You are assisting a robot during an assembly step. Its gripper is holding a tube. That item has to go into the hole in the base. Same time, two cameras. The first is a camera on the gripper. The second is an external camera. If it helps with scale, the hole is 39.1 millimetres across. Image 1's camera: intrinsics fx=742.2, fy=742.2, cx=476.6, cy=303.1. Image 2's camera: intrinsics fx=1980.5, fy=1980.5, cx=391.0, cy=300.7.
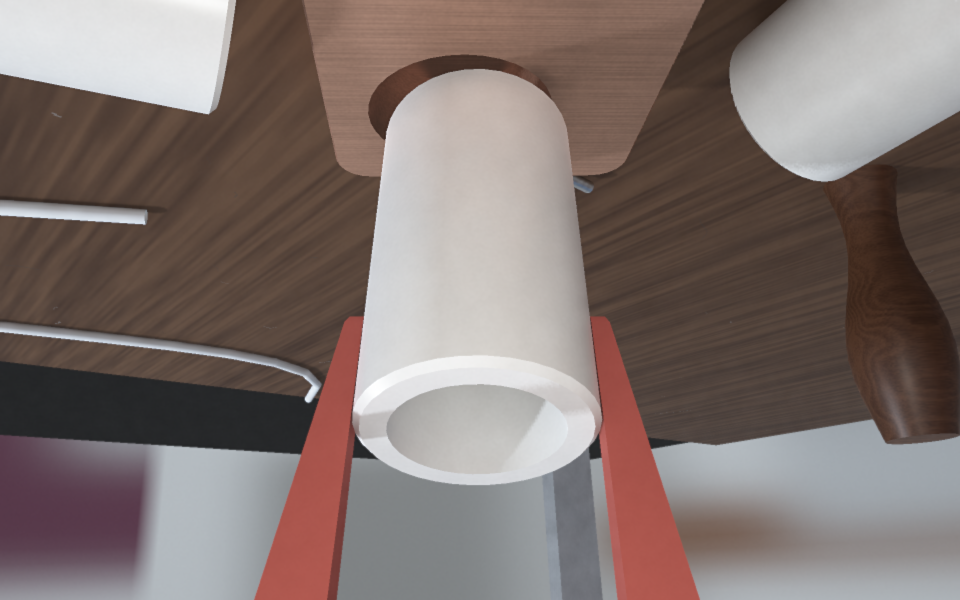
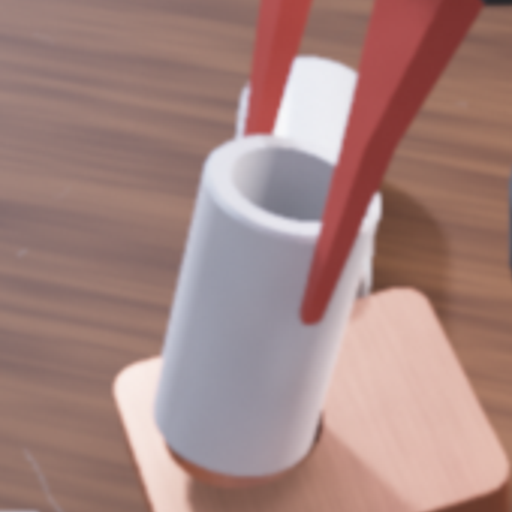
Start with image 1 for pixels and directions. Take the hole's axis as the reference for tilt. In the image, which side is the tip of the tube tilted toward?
Right
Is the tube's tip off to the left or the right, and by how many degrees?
The right, 2°
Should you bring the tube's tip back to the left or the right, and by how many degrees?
The left, 2°
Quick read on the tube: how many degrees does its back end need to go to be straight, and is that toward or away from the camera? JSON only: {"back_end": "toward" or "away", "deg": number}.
{"back_end": "away", "deg": 20}
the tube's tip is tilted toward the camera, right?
no
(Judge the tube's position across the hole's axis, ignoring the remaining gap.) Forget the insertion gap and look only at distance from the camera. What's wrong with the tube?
Too far from the camera.
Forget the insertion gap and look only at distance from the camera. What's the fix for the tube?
Move it toward the camera.
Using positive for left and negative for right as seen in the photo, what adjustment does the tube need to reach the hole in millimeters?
+3.2 mm
